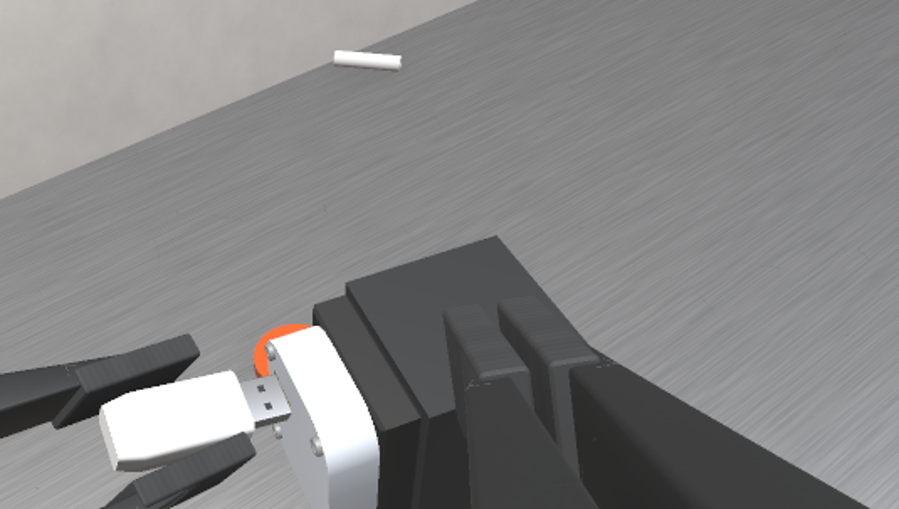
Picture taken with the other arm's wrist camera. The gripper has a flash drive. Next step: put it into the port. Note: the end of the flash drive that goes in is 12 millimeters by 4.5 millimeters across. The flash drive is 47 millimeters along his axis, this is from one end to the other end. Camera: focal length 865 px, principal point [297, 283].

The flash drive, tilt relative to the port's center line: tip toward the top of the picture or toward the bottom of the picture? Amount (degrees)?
down, 4.9°

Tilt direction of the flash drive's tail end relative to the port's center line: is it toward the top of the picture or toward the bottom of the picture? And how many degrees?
up, 4.9°

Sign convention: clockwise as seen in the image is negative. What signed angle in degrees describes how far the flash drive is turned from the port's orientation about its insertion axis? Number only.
-13.6

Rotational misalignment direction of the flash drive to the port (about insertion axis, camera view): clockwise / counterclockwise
clockwise

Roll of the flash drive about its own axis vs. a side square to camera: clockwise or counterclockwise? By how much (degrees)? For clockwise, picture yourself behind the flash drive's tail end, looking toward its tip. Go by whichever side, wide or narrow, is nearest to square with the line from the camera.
counterclockwise, 23.6°

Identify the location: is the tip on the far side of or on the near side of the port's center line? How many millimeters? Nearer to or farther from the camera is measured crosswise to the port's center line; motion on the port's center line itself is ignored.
Hard to tell from this view: probably between 12.0 mm to the near side and 1.0 mm to the near side. I'd look again from closer, or from another side.

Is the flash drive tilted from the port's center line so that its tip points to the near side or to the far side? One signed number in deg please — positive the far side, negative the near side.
13.4

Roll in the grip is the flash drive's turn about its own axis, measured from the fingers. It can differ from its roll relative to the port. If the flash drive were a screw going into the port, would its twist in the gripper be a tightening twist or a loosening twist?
It would be a loosening twist of 8.7 degrees.

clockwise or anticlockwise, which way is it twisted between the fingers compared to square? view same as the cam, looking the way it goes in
anticlockwise
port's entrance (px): [282, 392]
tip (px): [282, 396]
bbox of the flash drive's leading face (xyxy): [271, 373, 292, 420]
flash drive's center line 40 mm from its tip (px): [135, 431]
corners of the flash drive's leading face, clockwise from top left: [276, 373], [292, 412], [288, 420], [271, 381]
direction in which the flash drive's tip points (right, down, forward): [0.88, -0.16, 0.44]
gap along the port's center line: 1.5 mm
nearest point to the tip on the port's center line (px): [277, 394]
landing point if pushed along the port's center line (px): [287, 395]
